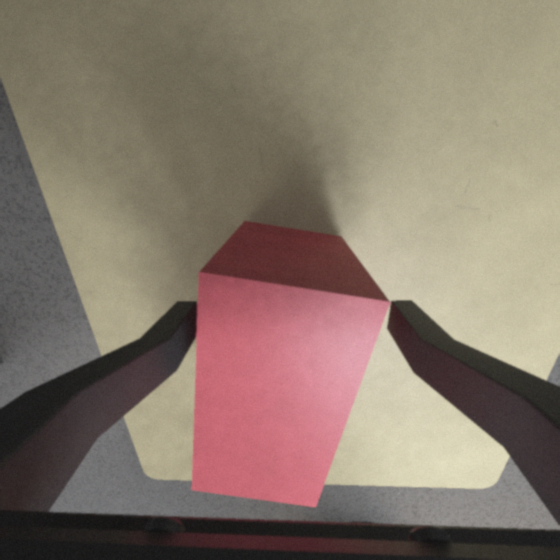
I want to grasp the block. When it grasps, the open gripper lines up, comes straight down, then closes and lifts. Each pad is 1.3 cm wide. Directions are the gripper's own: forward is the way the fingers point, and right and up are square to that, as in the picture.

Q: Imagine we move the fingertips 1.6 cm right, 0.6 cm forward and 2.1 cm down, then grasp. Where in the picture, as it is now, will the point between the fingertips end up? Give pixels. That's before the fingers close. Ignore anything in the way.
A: (327, 349)

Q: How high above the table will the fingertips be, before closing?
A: 4.7 cm

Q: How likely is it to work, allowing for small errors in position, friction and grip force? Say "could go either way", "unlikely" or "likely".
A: unlikely
